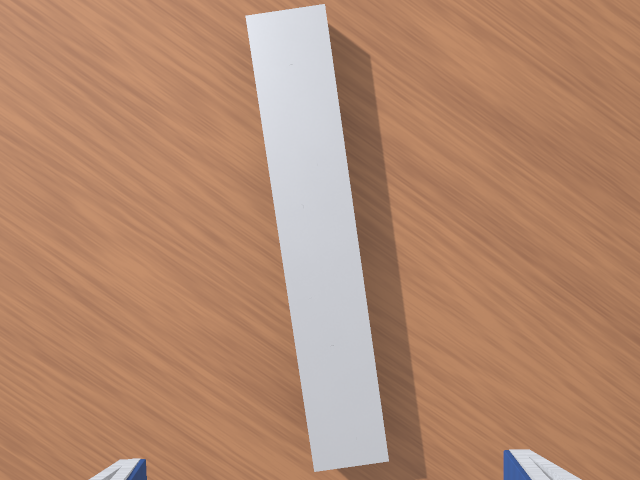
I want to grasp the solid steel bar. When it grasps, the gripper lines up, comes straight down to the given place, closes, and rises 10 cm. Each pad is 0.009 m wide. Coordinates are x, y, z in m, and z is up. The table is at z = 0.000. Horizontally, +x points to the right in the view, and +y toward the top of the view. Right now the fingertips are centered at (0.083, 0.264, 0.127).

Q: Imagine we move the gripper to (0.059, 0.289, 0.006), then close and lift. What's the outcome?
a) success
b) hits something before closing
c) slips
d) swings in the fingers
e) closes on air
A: b
